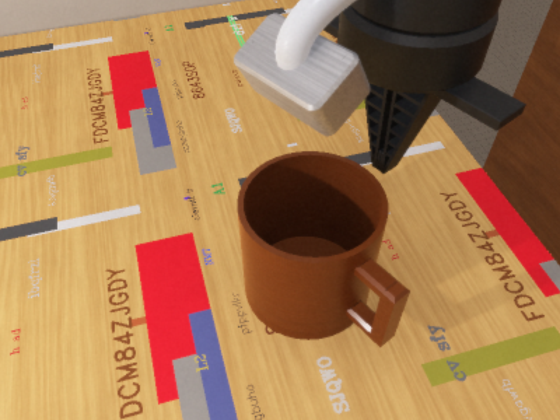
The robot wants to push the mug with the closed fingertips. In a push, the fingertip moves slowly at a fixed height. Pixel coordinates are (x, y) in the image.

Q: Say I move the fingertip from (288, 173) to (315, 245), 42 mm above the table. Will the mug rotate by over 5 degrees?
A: No.
